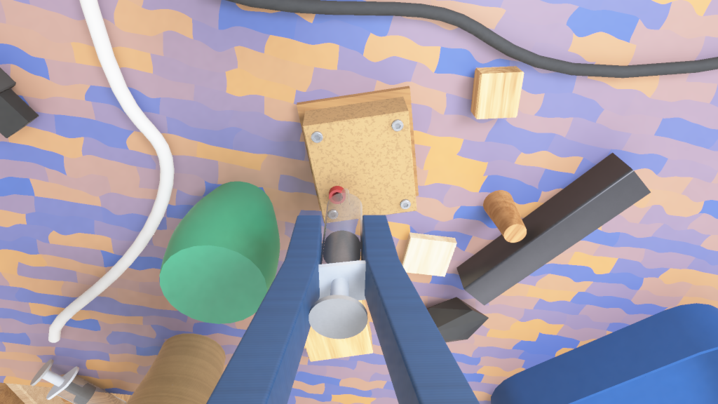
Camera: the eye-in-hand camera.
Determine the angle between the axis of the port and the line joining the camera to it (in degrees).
31 degrees

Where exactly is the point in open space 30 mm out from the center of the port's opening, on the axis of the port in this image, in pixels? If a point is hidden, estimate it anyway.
(336,234)

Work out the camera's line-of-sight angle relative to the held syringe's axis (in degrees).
32 degrees

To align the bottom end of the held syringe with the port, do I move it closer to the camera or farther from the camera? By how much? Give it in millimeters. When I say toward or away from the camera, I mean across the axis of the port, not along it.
farther, 10.0 mm

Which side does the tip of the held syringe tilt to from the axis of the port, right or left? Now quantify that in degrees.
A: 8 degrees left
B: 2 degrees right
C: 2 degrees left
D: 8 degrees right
B

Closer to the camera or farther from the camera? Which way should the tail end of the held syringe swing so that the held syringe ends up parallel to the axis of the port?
closer

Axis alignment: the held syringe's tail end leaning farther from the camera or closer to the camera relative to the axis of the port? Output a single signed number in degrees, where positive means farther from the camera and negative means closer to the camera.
+2

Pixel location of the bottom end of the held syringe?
(345,191)

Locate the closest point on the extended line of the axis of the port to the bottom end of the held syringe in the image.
(337,210)

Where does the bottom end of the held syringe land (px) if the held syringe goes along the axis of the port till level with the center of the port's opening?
(345,178)

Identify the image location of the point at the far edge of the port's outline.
(337,201)

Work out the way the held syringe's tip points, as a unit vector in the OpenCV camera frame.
[0.01, -0.56, 0.83]

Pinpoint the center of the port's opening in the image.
(337,197)

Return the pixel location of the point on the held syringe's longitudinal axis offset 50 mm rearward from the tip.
(341,268)

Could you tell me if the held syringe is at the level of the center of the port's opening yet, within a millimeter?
no
